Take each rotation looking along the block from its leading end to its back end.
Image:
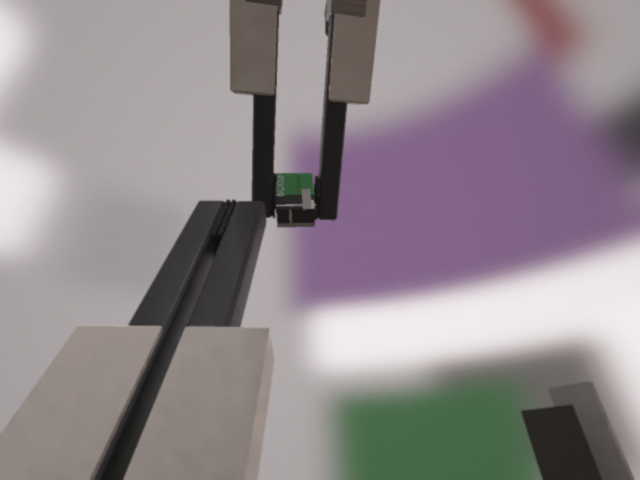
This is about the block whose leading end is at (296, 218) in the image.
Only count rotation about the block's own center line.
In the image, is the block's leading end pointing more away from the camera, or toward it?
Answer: toward

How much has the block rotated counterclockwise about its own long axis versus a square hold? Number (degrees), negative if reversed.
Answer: 5
